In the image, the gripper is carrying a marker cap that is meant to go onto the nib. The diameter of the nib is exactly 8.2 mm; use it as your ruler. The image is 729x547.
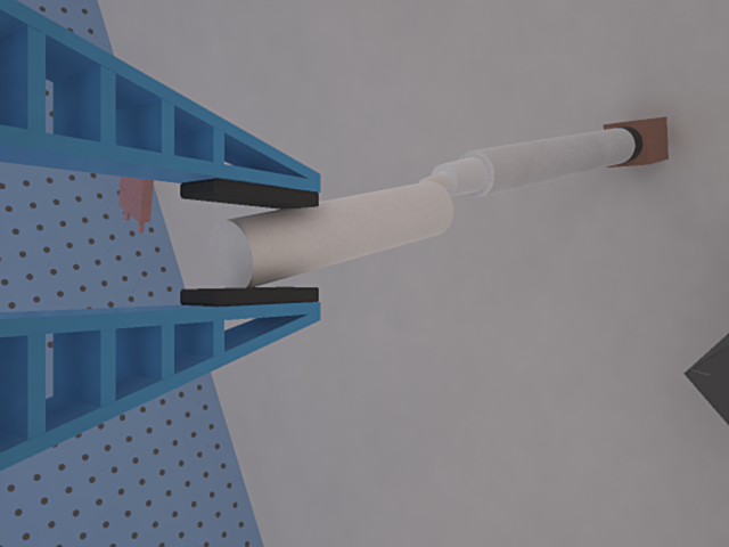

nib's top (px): (423, 184)
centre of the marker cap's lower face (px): (432, 208)
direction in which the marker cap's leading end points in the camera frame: [0.68, -0.21, 0.70]
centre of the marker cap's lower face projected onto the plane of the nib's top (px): (438, 206)
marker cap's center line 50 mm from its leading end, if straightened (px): (241, 254)
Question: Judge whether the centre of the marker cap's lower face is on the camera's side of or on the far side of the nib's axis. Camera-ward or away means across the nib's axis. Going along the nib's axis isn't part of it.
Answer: camera's side
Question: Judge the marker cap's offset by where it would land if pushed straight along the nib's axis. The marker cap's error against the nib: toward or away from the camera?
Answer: Toward
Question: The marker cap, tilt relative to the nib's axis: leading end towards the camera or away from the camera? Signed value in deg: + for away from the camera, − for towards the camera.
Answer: 0
